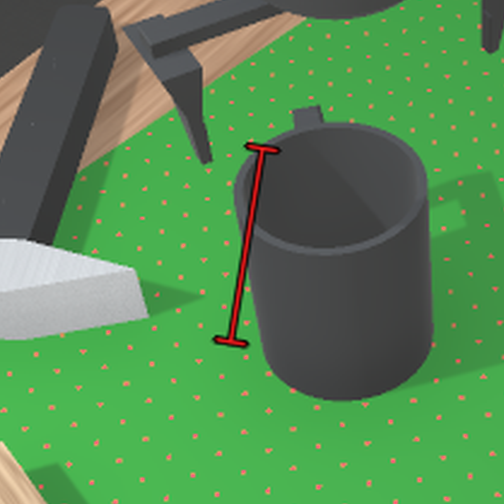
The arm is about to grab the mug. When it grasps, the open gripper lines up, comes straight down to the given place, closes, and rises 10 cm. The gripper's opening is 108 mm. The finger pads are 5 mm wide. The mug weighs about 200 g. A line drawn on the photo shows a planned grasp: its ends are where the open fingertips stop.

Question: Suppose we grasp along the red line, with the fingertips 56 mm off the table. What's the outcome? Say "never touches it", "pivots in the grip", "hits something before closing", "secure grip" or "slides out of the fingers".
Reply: slides out of the fingers
